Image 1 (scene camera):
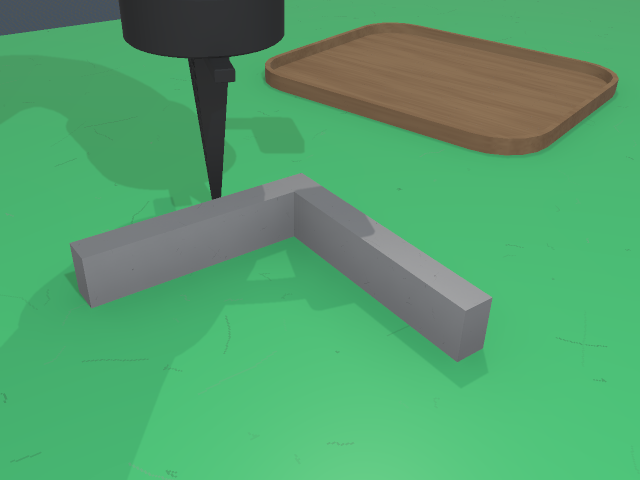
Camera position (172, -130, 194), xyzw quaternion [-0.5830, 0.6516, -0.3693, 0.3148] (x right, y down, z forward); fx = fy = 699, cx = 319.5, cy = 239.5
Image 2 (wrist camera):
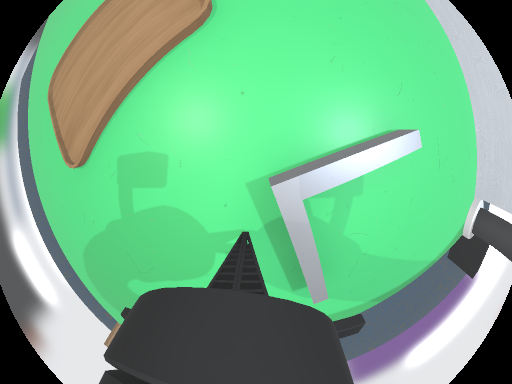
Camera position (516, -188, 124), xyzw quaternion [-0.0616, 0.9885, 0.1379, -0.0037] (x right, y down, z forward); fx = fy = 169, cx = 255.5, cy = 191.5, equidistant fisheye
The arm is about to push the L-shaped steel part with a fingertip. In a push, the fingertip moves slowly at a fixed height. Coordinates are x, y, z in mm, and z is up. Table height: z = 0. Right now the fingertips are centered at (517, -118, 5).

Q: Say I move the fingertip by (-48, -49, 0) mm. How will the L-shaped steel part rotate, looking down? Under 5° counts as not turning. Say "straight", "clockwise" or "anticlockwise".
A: clockwise
